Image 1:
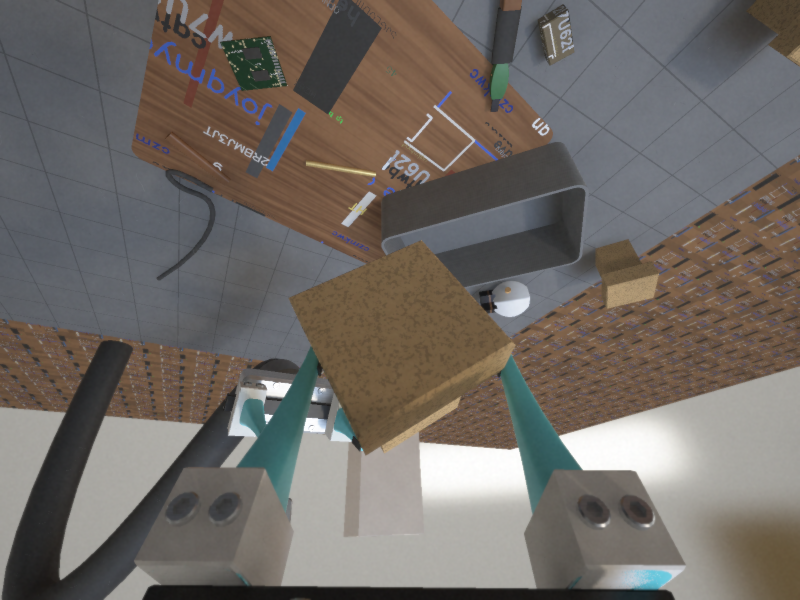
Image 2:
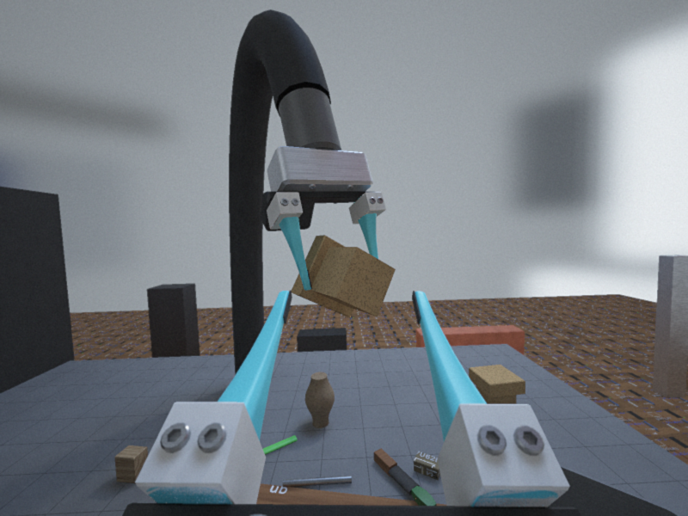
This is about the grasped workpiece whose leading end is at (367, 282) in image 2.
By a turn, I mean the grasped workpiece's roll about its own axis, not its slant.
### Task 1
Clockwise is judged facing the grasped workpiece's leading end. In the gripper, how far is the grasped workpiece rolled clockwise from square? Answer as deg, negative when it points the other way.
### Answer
32
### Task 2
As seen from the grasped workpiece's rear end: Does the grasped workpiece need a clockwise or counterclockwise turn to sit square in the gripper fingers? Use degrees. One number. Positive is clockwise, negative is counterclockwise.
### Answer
32
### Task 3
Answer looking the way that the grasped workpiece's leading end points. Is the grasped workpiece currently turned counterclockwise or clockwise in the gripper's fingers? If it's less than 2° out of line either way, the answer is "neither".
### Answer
counterclockwise
